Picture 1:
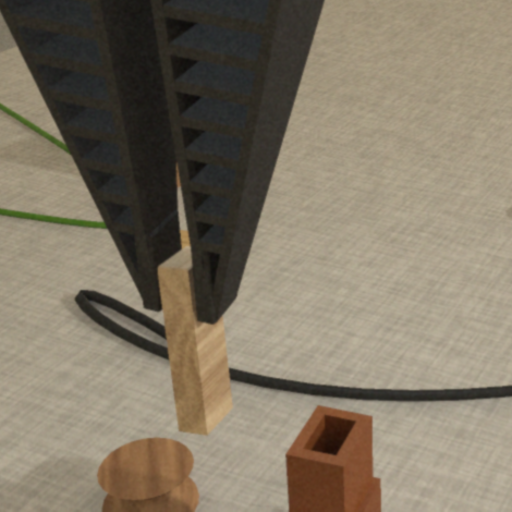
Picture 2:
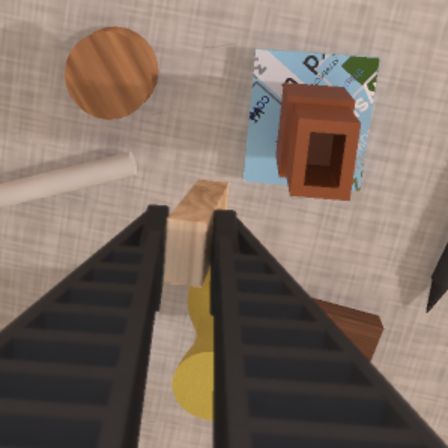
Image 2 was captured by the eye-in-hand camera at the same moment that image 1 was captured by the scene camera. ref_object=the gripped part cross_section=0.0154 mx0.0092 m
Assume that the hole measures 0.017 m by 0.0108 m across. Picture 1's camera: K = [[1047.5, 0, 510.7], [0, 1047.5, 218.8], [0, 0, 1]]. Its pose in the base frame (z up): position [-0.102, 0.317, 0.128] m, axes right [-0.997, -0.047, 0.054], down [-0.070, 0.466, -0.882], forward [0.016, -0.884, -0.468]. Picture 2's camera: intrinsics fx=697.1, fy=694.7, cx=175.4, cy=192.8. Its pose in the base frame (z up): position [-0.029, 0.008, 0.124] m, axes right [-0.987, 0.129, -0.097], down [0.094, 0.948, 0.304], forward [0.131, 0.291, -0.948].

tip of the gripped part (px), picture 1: (206, 420)
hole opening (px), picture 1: (330, 434)
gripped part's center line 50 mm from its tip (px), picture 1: (187, 265)
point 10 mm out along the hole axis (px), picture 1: (329, 408)
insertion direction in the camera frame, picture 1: [-0.05, 0.88, 0.47]
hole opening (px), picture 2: (324, 160)
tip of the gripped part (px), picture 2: (211, 205)
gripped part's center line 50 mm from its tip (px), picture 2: (185, 250)
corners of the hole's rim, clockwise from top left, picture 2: (310, 131), (346, 134), (339, 188), (303, 185)
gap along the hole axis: 9 mm
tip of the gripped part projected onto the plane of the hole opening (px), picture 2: (213, 196)
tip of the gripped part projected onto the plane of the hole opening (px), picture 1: (208, 443)
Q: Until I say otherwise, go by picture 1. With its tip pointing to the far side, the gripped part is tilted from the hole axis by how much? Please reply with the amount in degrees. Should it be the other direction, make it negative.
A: -8
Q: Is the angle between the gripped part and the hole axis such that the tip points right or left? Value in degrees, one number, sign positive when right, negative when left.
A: 1
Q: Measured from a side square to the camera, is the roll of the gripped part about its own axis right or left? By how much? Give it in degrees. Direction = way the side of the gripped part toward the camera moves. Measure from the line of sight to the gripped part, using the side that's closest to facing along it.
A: left, 32°
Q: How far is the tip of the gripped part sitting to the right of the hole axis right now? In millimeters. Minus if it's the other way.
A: -36
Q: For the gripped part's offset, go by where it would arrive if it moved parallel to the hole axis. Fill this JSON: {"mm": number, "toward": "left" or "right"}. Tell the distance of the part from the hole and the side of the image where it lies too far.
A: {"mm": 36, "toward": "left"}
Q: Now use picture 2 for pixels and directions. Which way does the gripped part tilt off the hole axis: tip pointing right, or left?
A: right
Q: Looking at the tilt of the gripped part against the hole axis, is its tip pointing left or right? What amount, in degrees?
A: right, 3°
